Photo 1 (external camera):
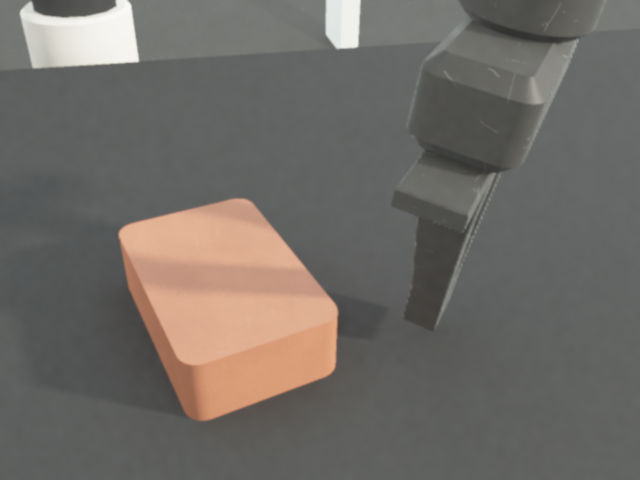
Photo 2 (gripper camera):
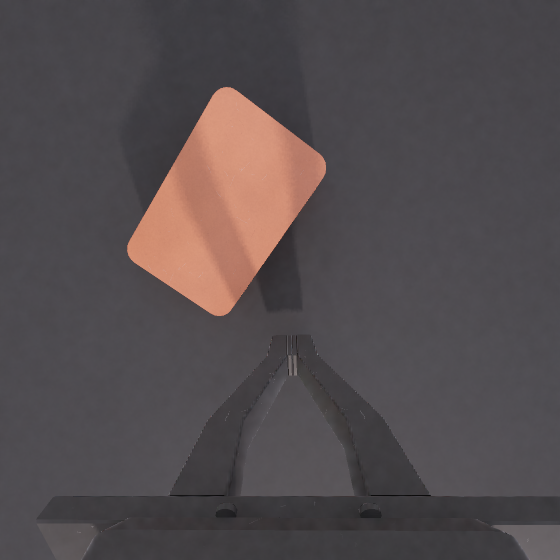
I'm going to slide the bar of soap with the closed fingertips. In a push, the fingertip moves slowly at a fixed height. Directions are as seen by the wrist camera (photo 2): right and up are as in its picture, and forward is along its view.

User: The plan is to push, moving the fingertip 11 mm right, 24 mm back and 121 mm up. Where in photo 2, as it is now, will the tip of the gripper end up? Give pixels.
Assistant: (317, 111)

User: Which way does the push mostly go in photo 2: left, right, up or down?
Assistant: up

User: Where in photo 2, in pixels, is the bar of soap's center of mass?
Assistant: (229, 213)

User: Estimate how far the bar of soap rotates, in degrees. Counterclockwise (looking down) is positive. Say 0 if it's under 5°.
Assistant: 20

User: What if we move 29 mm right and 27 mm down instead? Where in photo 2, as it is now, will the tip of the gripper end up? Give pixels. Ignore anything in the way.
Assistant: (340, 390)

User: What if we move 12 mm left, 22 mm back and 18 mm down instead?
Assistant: (270, 392)

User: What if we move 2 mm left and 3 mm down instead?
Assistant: (288, 349)
